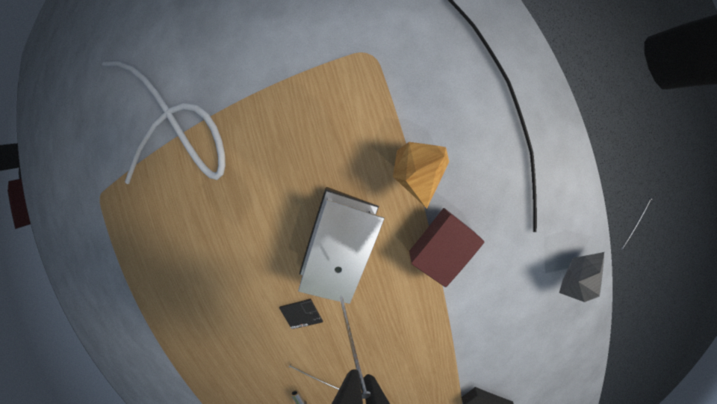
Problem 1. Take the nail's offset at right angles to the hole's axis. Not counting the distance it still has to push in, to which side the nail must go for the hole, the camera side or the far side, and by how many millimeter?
To the camera side, 3.2 mm.
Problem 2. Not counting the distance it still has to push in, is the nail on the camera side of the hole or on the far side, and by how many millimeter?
On the far side, 3.2 mm.
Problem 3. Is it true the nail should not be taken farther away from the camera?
Yes
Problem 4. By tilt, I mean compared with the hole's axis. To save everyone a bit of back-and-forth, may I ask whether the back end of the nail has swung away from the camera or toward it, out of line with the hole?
Away
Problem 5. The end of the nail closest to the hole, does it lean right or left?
It leans left.
